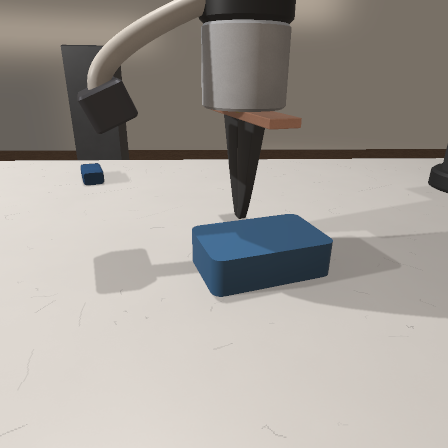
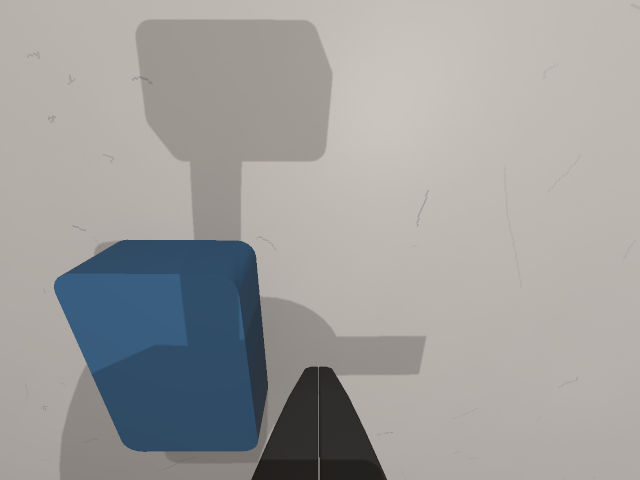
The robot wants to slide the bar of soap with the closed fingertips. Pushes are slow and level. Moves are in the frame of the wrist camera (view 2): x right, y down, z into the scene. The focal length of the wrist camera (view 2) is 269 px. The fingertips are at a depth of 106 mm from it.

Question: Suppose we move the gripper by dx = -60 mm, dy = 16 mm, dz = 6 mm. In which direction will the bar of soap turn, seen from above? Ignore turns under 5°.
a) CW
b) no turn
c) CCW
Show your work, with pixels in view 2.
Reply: The push goes from (318, 371) to (172, 402).
In view 2, it goes mostly left.
The center of mass is at (187, 351). Projected to the push's height, it's at (182, 359).
The push's line passes below the center of mass.
Pushing left, below the center of mass, turns it clockwise.
Answer: a

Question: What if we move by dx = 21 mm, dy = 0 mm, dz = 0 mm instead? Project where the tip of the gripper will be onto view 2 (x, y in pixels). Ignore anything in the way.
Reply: (373, 371)

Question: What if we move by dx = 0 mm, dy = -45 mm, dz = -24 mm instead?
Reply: (318, 260)
